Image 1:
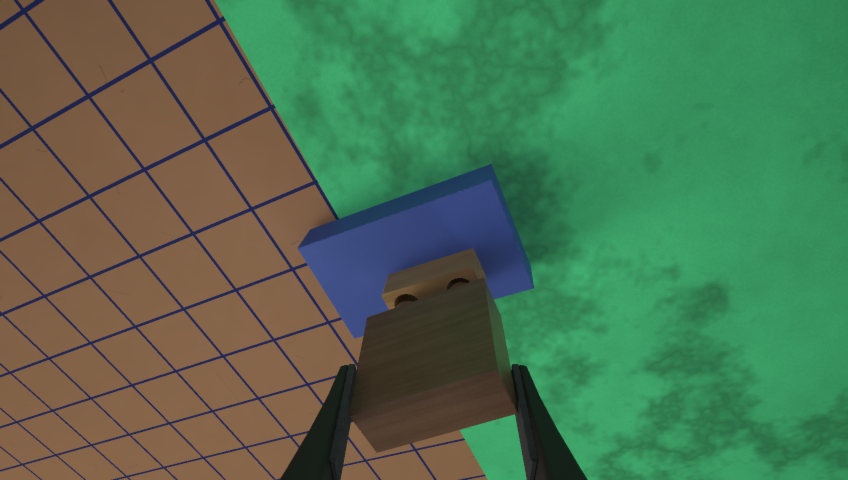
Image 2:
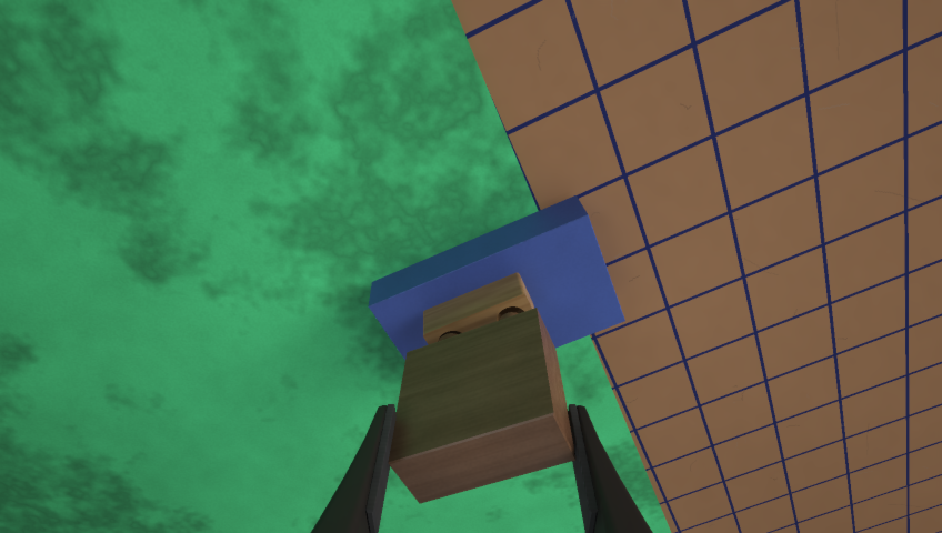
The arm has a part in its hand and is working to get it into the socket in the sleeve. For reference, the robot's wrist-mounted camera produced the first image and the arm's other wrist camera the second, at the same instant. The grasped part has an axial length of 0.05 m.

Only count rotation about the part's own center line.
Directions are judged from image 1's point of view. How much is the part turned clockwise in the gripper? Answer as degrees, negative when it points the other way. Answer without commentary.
-23
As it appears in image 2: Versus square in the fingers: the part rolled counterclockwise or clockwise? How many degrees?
23° counterclockwise
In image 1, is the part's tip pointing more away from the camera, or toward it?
Away
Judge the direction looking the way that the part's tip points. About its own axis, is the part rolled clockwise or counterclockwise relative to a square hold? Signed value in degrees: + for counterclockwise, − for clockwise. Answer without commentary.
23
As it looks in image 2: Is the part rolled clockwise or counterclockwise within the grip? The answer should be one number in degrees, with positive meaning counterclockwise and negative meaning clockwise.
23
